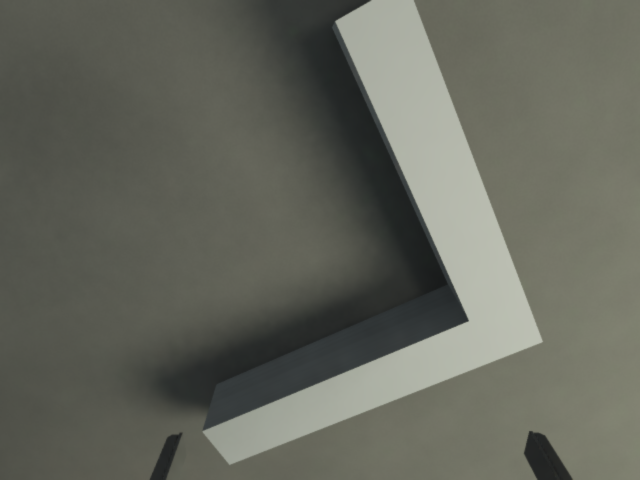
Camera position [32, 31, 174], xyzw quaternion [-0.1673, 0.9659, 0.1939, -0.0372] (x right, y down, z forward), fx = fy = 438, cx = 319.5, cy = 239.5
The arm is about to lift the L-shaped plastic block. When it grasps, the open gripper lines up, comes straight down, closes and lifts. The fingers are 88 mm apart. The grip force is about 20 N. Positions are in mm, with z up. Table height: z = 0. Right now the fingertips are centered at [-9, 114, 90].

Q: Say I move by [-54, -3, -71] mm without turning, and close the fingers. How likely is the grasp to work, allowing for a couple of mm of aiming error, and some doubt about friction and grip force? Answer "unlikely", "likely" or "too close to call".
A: likely

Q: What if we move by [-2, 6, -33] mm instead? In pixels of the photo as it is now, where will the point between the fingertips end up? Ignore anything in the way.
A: [346, 377]

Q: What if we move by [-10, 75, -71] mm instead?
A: [304, 437]

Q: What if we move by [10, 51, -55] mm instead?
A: [275, 416]
